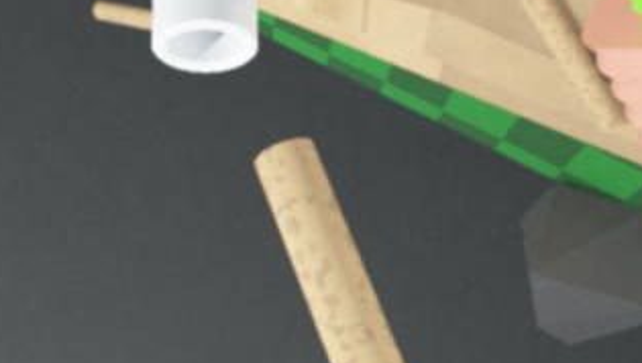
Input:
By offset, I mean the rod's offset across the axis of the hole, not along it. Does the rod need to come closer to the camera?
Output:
Yes.
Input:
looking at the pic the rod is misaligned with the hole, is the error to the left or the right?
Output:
to the right
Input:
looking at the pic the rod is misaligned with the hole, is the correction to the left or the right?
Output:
to the left
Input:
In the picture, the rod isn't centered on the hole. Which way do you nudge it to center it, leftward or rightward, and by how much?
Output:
Leftward, 9.8 mm
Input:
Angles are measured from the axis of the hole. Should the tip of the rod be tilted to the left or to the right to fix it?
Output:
The tip should be tilted to the right.
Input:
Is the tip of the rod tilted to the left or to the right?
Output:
The tip is tilted to the left.
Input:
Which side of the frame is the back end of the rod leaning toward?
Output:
Right
